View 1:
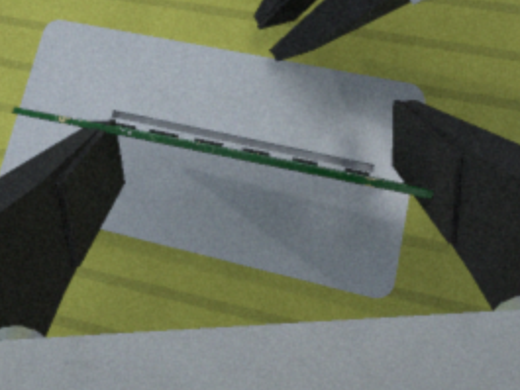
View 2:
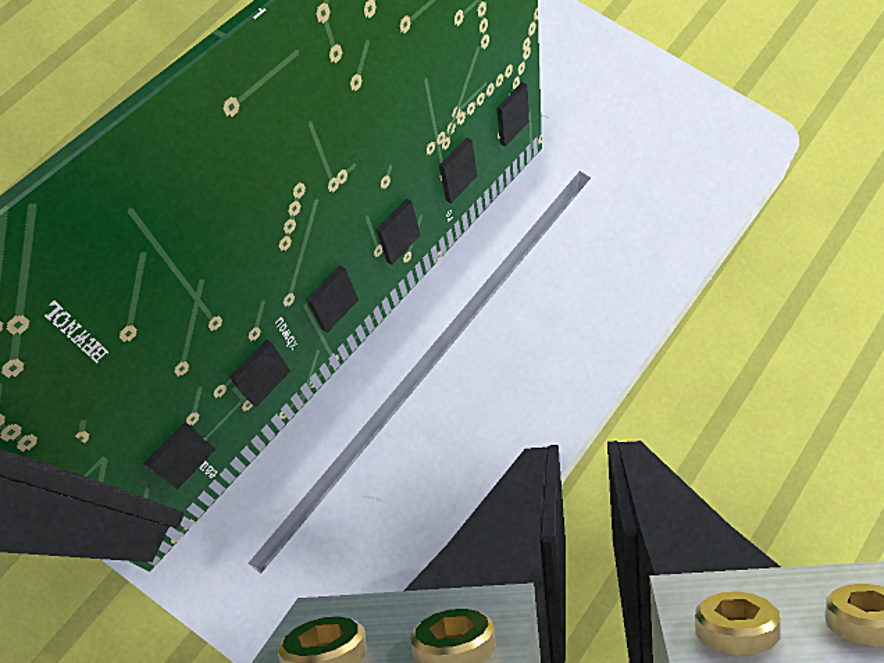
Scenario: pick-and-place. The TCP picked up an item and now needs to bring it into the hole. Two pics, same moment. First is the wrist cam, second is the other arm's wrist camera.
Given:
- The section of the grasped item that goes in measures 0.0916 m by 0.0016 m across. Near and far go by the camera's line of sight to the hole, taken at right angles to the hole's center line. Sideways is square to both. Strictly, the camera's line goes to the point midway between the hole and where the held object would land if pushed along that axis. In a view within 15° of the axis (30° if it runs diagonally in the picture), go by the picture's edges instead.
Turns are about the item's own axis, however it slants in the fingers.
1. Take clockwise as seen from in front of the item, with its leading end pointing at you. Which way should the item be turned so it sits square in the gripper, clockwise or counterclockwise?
clockwise
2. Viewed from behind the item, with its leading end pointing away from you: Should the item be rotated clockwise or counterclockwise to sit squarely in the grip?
counterclockwise
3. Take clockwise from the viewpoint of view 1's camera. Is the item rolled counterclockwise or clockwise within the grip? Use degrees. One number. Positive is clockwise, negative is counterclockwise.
15.1
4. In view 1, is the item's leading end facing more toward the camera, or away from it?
away
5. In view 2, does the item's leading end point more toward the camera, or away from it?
away
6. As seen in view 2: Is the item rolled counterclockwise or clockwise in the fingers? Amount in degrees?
clockwise, 15.1°
